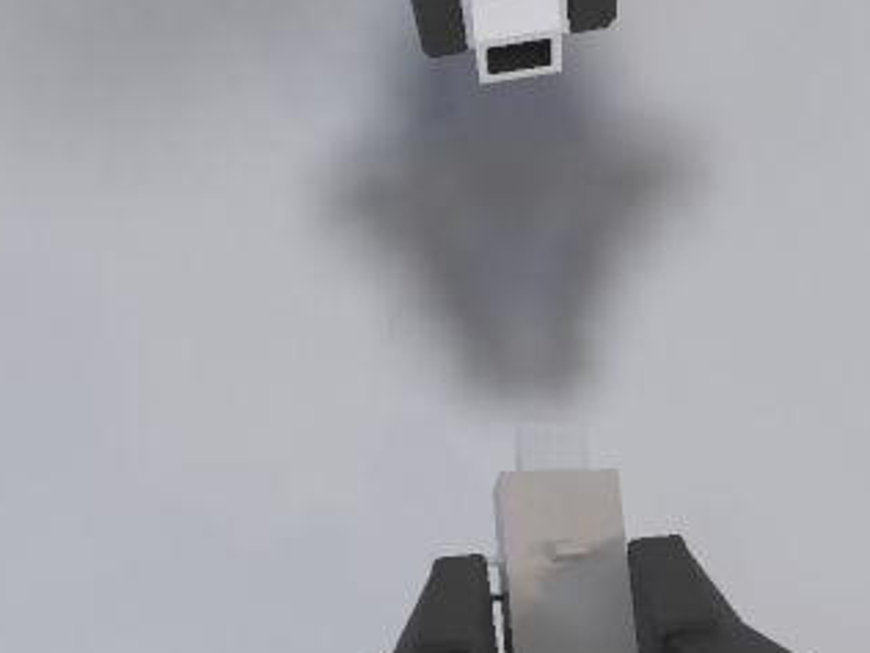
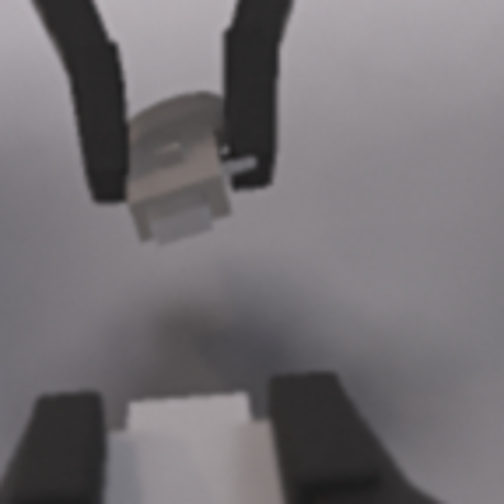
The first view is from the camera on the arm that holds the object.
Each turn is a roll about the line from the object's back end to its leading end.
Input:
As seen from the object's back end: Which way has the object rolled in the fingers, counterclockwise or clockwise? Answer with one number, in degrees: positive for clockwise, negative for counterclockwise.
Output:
13

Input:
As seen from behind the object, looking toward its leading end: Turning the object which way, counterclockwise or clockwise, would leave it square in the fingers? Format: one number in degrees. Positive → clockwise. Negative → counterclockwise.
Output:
-13
